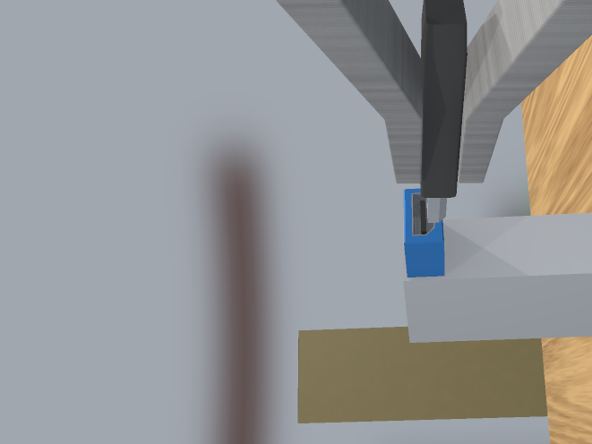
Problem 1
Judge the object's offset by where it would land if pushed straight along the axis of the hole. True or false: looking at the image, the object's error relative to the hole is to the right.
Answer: True

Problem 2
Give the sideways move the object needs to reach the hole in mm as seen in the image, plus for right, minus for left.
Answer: -3 mm

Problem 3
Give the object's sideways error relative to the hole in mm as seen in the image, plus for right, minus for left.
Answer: +3 mm

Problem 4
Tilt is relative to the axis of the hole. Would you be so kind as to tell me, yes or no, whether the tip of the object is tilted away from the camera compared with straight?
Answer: No

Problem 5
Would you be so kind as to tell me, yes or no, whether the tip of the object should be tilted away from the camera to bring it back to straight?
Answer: Yes

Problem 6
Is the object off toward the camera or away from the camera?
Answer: toward the camera

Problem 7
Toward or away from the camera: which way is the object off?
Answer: Toward the camera

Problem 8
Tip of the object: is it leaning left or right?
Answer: Left.
